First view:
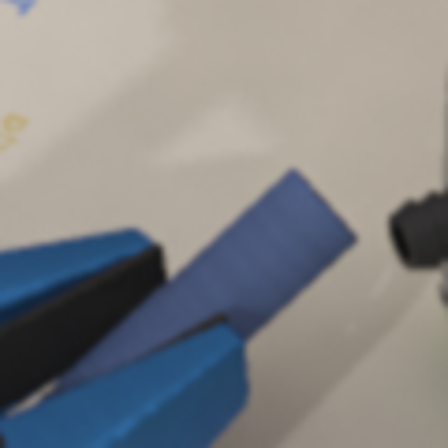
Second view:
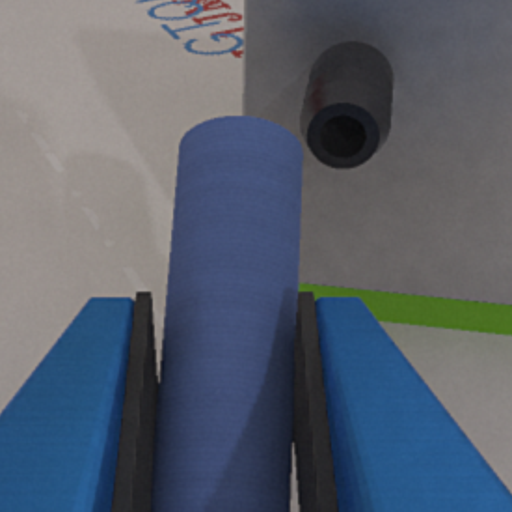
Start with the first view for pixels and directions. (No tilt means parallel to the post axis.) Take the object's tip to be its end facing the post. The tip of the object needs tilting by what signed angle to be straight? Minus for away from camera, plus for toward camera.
-19°
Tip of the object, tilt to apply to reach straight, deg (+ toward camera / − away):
-19°
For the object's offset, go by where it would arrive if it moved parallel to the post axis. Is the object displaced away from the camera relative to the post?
Yes
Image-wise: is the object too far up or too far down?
Too far up
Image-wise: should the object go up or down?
Down
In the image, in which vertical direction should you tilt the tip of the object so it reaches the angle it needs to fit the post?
Down
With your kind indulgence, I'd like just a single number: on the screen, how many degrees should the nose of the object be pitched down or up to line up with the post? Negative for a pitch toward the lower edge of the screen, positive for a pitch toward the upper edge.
-22°
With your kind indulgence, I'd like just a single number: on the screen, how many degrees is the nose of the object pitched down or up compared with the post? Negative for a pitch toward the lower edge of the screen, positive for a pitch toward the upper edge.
+22°
